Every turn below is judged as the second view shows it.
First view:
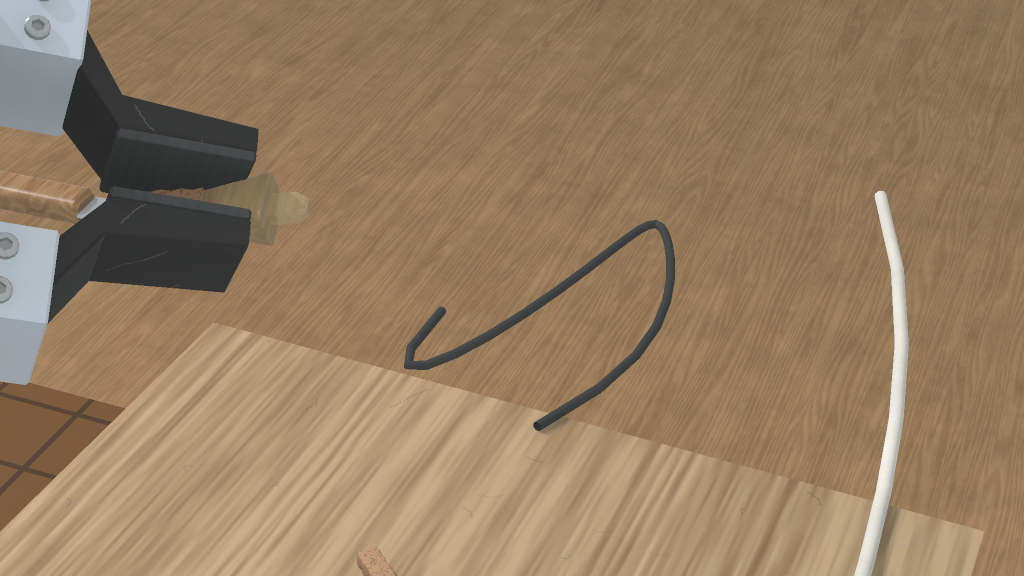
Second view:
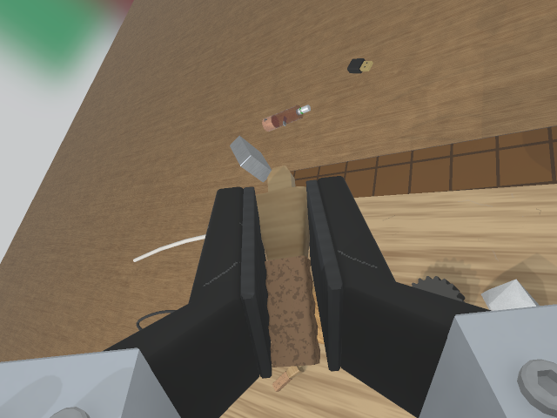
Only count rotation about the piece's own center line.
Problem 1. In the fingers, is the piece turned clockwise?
No
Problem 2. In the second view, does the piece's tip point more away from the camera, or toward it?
Away
